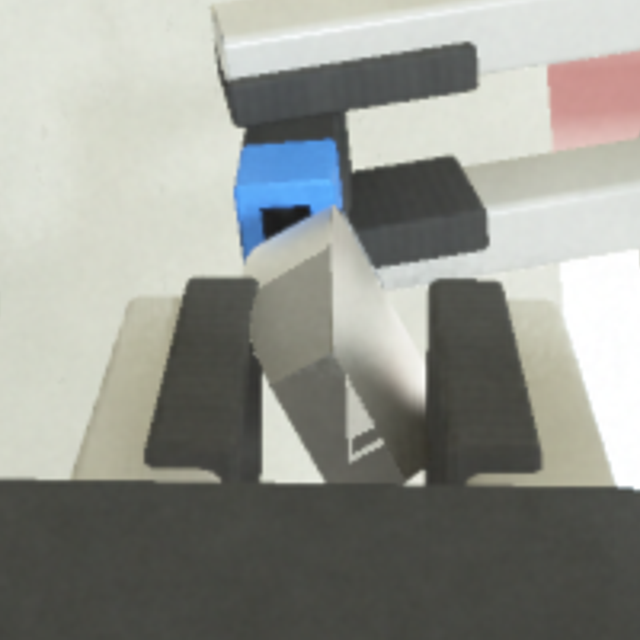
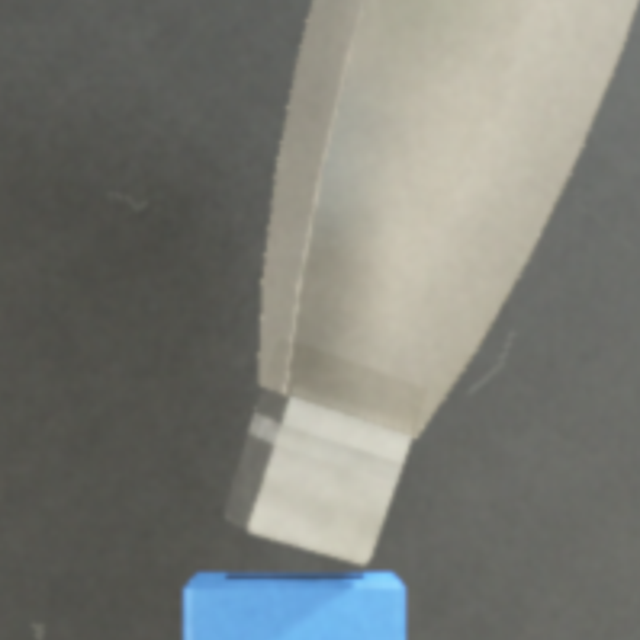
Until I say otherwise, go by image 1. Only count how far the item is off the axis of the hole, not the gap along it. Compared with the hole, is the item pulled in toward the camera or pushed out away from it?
Pulled in

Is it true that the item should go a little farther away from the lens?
Yes

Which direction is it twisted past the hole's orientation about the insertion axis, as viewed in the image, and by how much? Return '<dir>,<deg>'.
counterclockwise,24.0

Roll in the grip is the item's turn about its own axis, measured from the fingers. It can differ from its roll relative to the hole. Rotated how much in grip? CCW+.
+29.7°

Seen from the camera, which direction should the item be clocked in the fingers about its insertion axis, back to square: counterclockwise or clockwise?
clockwise

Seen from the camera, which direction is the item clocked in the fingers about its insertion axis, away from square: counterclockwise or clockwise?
counterclockwise

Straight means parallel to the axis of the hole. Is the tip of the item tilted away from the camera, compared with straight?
Yes

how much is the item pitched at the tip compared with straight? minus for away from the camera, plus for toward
-18.9°

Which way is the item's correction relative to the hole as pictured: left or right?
Left

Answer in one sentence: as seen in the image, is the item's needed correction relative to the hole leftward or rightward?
Its needed correction is leftward.

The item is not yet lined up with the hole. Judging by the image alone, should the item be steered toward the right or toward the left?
Toward the left
